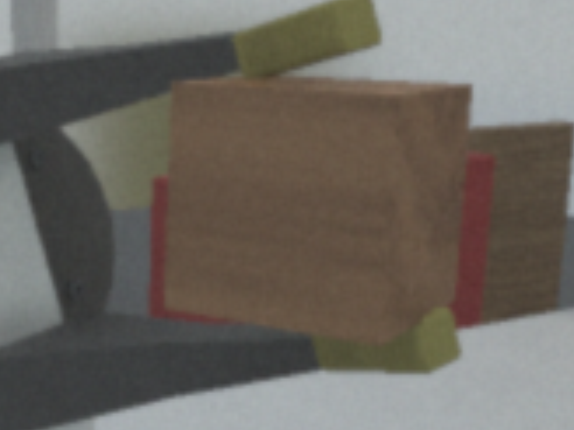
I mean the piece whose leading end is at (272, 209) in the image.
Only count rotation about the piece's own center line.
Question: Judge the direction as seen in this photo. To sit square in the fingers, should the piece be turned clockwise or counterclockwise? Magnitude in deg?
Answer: Counterclockwise, 17.2°

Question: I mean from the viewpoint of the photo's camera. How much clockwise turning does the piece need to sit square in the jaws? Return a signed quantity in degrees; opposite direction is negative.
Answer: -17.2

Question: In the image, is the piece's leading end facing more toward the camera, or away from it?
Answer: Toward
